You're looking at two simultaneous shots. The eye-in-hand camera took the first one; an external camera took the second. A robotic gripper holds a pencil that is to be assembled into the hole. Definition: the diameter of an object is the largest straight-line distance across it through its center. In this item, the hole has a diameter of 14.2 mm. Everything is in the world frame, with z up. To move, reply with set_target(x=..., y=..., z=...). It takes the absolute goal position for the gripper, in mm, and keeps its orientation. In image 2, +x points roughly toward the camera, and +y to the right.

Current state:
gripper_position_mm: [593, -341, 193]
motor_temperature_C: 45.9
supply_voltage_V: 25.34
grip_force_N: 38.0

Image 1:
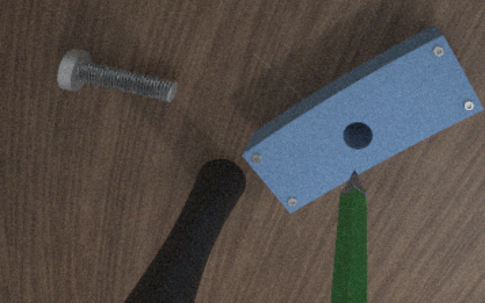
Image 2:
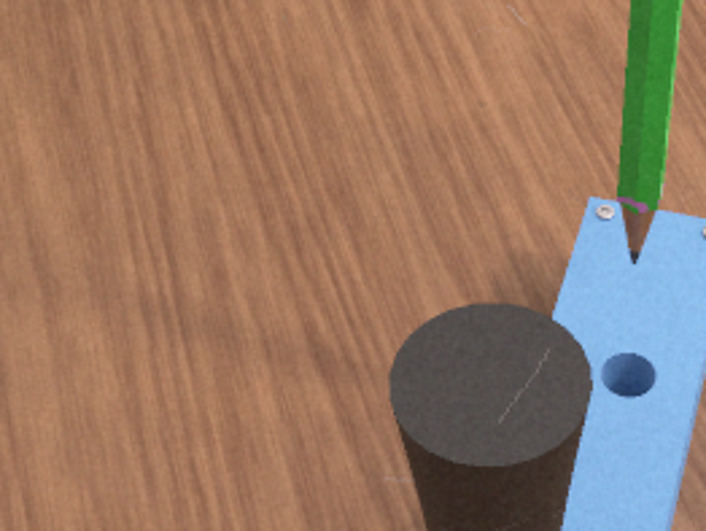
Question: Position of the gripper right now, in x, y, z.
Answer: [593, -341, 193]
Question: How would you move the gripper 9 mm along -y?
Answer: set_target(x=593, y=-350, z=193)
